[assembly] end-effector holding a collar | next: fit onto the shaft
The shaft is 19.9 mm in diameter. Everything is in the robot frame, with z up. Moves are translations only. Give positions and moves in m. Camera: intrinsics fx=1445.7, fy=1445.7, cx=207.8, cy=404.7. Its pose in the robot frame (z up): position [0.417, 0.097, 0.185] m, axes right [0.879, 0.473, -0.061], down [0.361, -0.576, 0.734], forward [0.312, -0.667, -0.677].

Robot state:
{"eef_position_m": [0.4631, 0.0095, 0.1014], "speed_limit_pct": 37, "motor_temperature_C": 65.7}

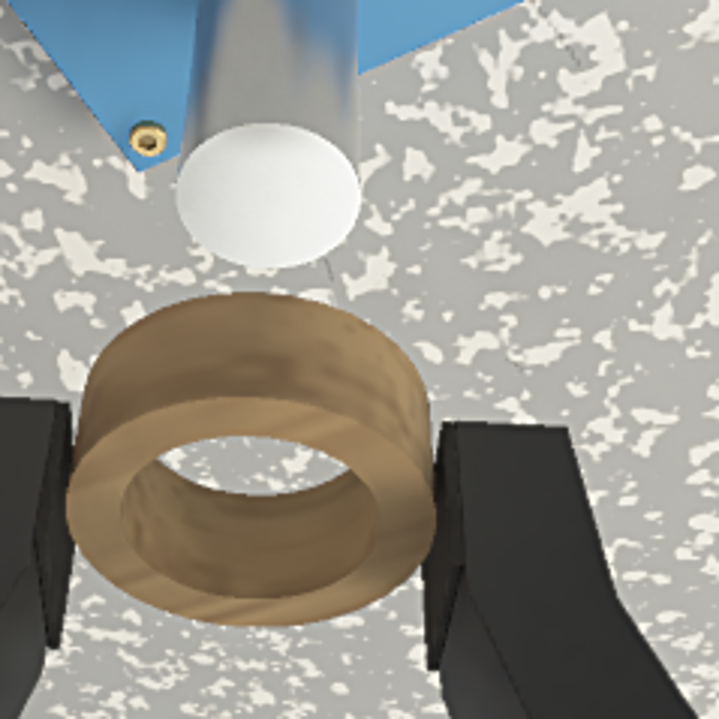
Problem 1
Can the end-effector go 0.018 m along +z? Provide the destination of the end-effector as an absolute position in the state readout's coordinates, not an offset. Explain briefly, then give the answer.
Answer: Now at [0.4631, 0.0095, 0.1014]
Move by [0.0000, 0.0000, 0.0180]
x: 0.4631 + 0.0000 = 0.4631
y: 0.0095 + 0.0000 = 0.0095
z: 0.1014 + 0.0180 = 0.1194
Answer: [0.4631, 0.0095, 0.1194]
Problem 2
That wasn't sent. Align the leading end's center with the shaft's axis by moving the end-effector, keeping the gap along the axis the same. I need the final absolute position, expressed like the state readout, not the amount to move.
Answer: [0.4636, 0.0087, 0.1014]
